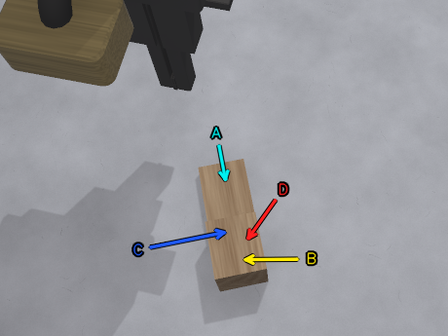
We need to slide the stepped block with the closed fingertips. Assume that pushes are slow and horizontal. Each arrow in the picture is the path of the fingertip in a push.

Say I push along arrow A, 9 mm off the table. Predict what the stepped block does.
It slides along with almost no turn.
